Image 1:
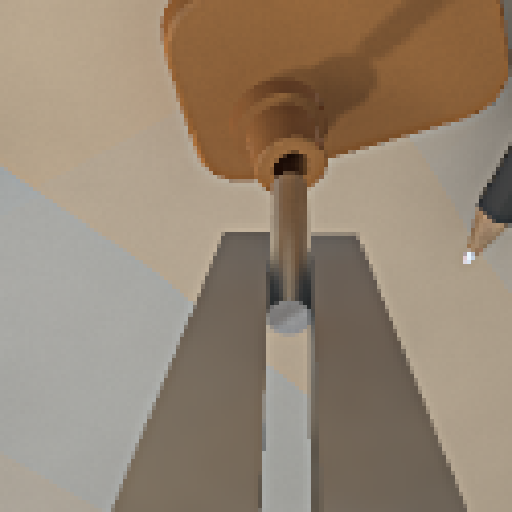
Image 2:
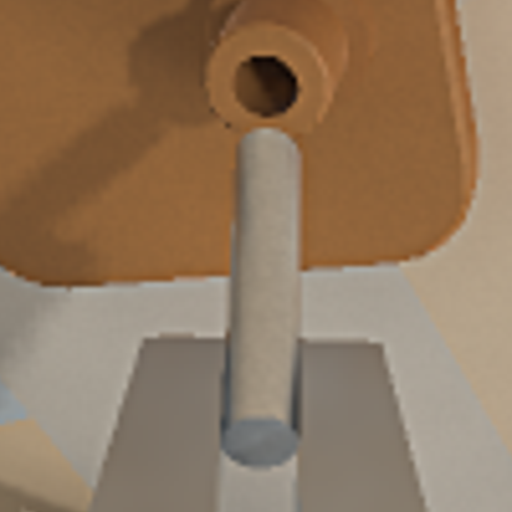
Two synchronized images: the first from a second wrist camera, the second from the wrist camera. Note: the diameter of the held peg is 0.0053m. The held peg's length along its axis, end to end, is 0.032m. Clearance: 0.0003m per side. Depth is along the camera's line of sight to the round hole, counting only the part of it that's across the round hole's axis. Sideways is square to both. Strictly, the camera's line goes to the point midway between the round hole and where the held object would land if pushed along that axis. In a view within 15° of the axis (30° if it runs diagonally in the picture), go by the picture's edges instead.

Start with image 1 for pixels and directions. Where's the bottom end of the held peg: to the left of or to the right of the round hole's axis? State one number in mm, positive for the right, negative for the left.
-1.1
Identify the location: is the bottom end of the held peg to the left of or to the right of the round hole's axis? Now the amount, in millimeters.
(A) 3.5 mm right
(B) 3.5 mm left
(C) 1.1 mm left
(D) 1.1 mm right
C
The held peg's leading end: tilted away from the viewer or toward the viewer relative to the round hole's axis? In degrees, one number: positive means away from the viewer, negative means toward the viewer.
13.0
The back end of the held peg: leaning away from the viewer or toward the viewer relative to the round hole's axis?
toward
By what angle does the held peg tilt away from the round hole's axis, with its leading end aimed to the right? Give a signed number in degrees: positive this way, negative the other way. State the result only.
8.4
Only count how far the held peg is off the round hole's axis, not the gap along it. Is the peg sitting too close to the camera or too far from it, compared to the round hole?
Too close
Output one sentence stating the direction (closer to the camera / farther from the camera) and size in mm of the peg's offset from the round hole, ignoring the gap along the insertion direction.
The peg is 2.9 mm closer to the camera.
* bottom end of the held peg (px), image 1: (290, 188)
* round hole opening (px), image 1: (291, 167)
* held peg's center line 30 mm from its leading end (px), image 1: (289, 309)
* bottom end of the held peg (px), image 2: (266, 154)
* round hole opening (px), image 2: (265, 86)
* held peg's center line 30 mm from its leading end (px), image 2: (260, 423)
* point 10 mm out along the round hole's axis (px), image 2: (239, 137)
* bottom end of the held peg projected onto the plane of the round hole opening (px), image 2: (284, 114)
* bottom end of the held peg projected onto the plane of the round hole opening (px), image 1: (280, 156)
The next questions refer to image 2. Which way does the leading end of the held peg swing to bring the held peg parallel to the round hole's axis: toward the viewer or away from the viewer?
away
